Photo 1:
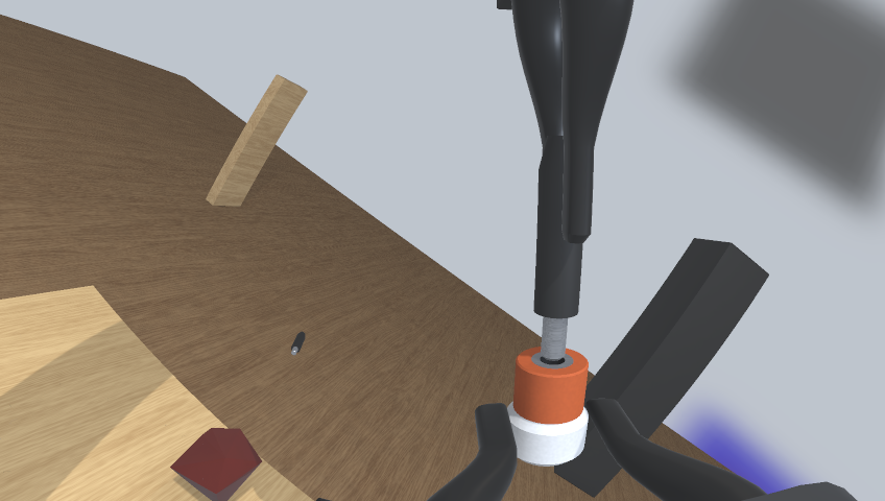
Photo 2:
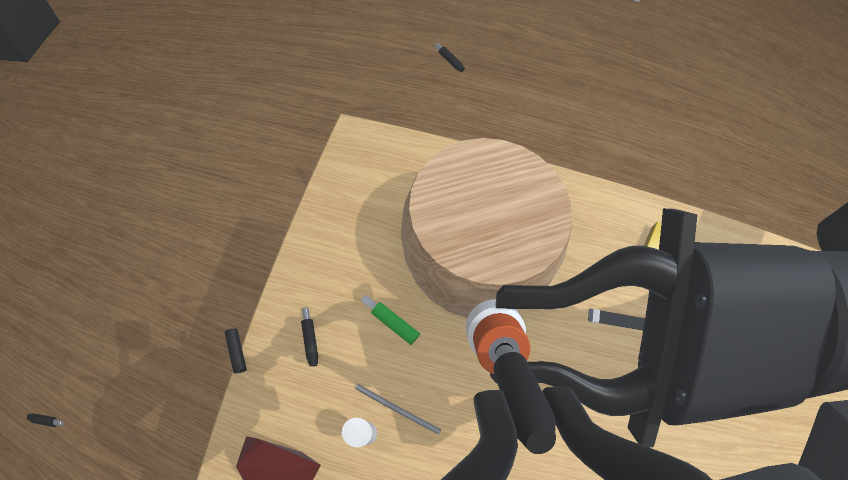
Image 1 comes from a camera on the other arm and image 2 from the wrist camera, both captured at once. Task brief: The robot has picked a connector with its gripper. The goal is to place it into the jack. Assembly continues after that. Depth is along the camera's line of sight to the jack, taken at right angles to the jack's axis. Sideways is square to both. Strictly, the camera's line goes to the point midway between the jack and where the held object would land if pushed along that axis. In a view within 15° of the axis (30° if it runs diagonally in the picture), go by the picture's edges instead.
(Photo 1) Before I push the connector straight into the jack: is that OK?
Yes. It's lined up and straight, so push it straight in.
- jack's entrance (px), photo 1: (552, 359)
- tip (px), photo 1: (552, 357)
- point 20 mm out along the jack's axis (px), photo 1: (558, 273)
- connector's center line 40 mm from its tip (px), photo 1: (562, 175)
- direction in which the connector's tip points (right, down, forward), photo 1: [0.00, 0.98, 0.19]
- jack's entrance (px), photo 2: (504, 351)
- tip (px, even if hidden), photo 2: (504, 352)
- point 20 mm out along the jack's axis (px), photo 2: (516, 381)
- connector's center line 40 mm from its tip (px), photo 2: (533, 422)
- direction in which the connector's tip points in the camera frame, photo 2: [-0.01, -0.16, 0.99]
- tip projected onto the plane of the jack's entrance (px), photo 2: (503, 351)
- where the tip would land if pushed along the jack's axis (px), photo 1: (552, 359)
